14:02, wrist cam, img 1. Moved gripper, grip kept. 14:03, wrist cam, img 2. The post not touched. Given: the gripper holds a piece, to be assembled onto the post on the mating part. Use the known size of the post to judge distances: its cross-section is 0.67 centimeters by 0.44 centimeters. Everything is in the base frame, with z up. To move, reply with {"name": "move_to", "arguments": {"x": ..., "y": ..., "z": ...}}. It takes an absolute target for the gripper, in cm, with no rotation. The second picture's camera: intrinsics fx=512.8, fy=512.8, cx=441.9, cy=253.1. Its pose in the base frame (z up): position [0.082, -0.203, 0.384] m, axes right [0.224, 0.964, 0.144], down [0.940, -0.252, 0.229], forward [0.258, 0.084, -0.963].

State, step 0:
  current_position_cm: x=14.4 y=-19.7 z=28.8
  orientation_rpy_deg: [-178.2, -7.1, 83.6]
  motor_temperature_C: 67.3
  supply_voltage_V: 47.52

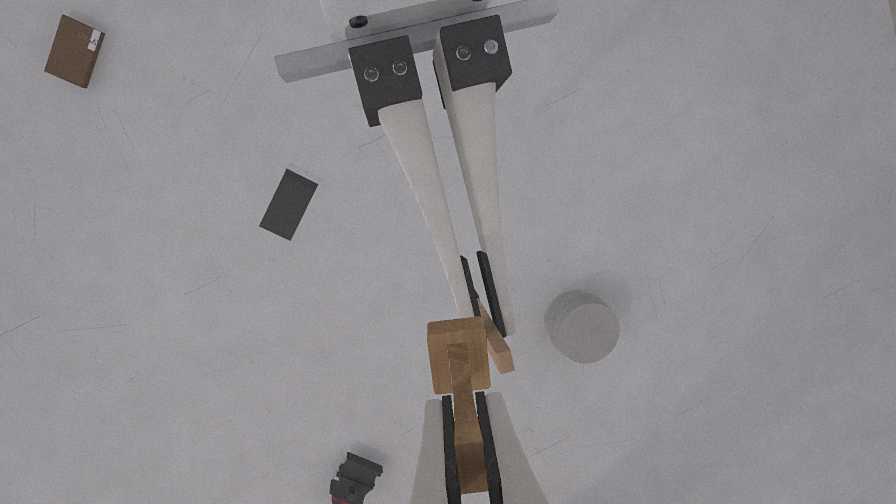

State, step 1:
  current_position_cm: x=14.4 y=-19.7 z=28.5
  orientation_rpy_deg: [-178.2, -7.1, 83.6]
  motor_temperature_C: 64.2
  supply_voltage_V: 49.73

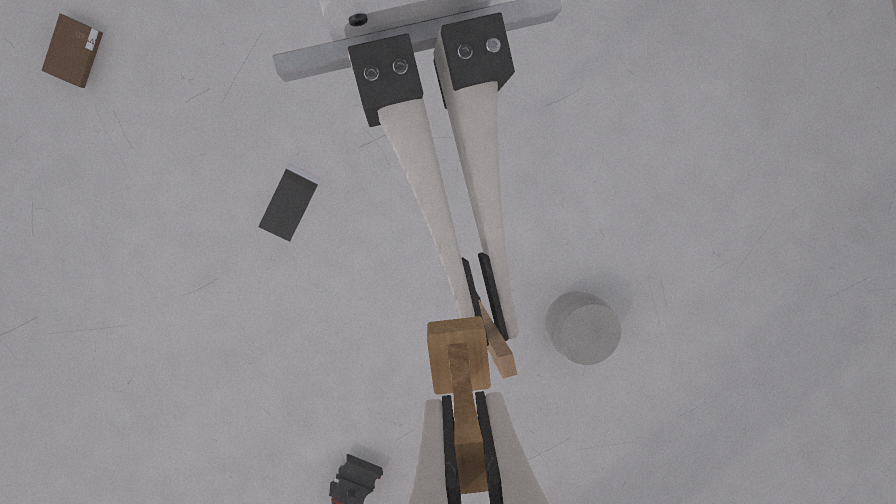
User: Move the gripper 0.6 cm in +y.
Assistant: {"name": "move_to", "arguments": {"x": 14.4, "y": -19.1, "z": 28.5}}
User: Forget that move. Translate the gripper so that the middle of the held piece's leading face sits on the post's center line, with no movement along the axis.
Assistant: {"name": "move_to", "arguments": {"x": 15.4, "y": -18.4, "z": 28.5}}
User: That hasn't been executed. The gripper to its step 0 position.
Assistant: {"name": "move_to", "arguments": {"x": 14.4, "y": -19.7, "z": 28.8}}
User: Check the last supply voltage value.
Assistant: 49.73 V
